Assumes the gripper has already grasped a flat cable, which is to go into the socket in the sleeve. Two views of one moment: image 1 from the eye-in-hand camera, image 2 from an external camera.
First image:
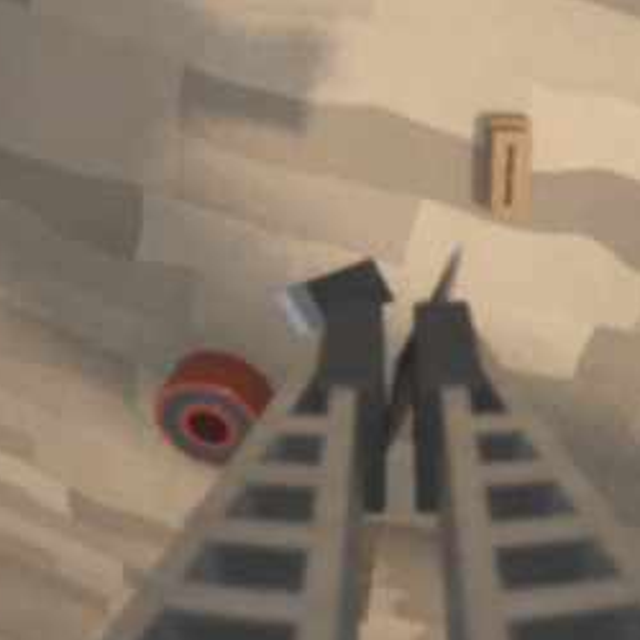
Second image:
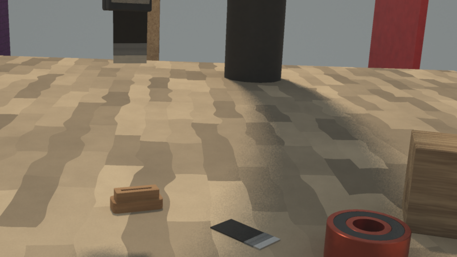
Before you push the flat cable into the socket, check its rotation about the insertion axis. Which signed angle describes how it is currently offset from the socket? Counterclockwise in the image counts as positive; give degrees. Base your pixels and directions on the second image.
-8°

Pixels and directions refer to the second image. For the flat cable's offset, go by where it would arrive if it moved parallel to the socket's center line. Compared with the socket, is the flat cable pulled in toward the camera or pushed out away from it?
Pulled in

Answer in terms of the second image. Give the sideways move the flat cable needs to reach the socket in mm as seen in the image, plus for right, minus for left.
+3.7 mm

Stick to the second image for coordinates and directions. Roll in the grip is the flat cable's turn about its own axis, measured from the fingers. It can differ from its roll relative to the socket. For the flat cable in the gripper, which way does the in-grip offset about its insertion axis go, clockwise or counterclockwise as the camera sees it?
clockwise

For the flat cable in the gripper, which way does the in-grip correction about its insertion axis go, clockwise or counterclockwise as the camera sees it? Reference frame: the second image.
counterclockwise

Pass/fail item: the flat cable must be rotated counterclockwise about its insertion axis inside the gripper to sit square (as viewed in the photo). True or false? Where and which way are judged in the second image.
True

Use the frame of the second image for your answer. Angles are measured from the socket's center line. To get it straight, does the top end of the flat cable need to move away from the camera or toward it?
Away

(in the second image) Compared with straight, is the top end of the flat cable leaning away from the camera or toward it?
Toward

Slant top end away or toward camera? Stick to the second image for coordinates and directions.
away
